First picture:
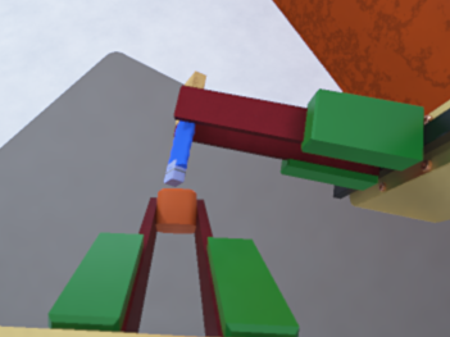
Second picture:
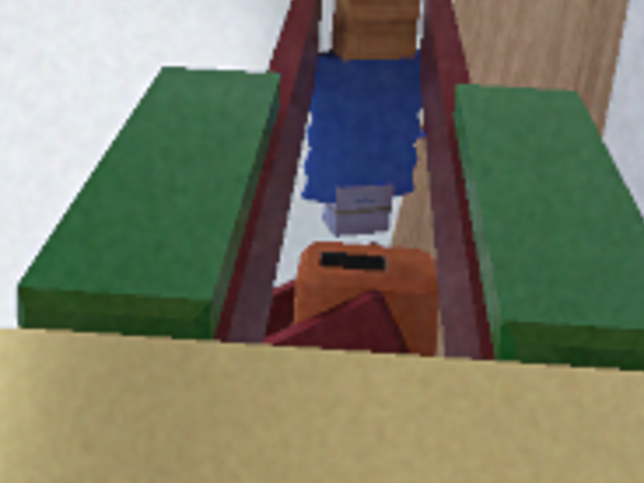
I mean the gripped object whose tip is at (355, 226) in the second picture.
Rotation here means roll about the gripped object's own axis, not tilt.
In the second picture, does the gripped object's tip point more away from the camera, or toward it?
away
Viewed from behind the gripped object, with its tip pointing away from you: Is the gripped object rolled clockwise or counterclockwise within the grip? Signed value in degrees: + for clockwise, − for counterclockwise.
-22
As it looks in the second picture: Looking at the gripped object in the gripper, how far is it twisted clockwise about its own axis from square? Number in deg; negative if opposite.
-22
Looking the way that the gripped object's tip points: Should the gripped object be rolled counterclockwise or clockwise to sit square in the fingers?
clockwise
